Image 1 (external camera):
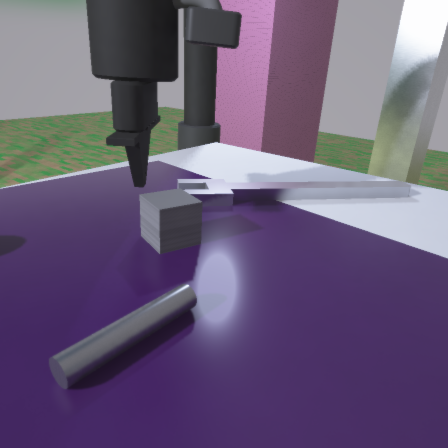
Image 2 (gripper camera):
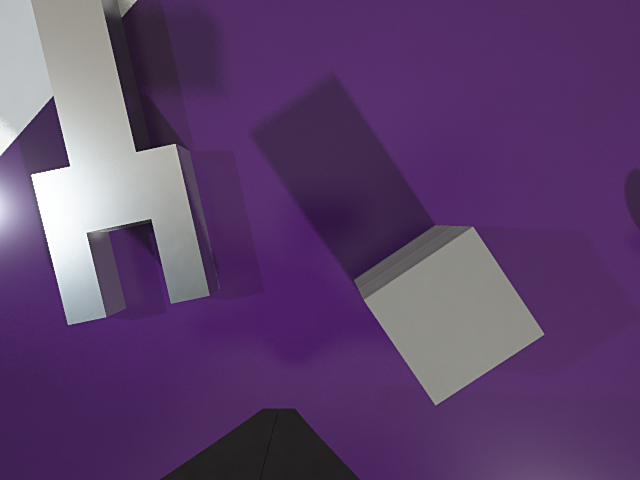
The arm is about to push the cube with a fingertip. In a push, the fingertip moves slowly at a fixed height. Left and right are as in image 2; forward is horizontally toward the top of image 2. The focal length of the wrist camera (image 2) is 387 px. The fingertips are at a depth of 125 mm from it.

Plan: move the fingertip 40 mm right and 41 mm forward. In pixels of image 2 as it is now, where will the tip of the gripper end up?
(405, 296)

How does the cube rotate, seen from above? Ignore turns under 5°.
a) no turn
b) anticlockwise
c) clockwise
c
